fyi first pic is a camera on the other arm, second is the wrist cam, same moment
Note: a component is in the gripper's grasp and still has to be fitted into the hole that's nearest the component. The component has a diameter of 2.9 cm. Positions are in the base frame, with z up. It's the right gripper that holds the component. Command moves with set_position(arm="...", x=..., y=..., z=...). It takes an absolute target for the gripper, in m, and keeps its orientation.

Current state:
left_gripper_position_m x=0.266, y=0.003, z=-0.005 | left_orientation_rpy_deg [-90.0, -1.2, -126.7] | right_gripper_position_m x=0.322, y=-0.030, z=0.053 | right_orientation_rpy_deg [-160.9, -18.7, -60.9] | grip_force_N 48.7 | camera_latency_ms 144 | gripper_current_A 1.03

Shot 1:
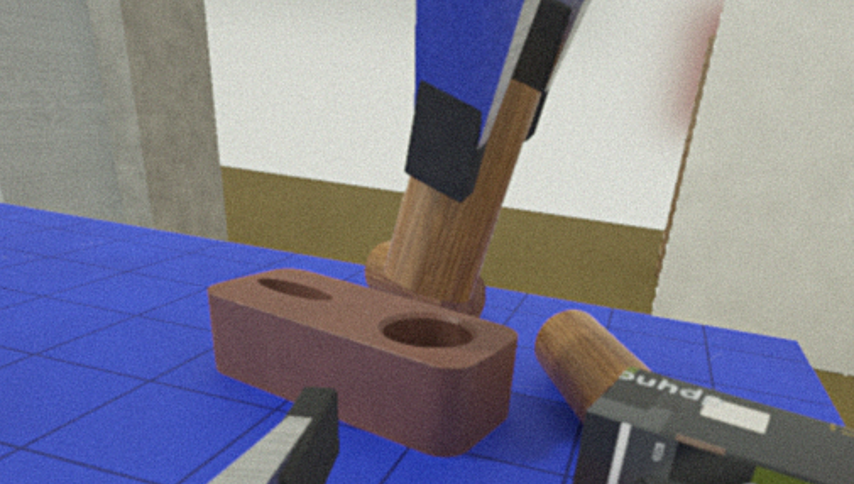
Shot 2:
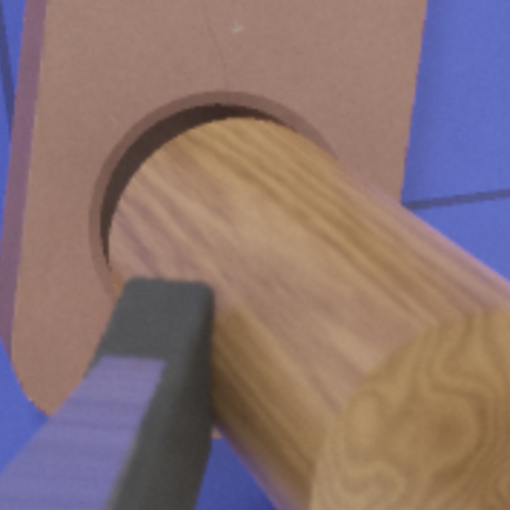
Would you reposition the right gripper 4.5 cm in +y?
set_position(arm="right", x=0.322, y=0.015, z=0.053)
